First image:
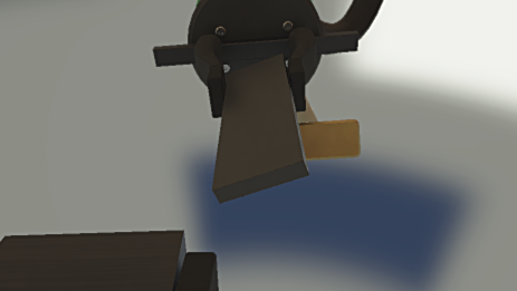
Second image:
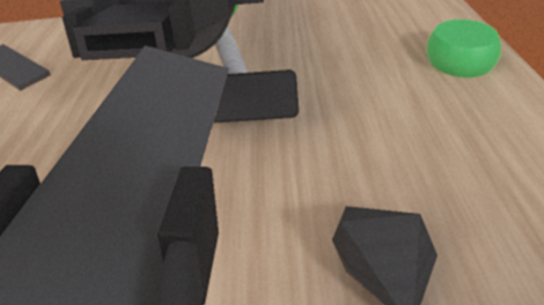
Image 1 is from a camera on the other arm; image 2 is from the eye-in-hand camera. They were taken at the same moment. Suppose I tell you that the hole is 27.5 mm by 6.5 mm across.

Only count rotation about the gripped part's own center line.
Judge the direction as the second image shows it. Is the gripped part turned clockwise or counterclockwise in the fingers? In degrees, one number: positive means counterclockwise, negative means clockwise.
-16.5
